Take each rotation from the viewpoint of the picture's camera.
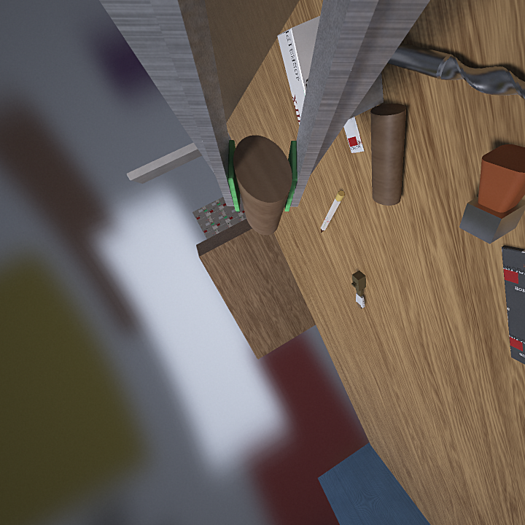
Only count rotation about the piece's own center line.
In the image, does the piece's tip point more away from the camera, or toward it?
away
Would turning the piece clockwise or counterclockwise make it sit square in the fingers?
clockwise
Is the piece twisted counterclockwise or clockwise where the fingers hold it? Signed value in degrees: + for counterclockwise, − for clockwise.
29.5
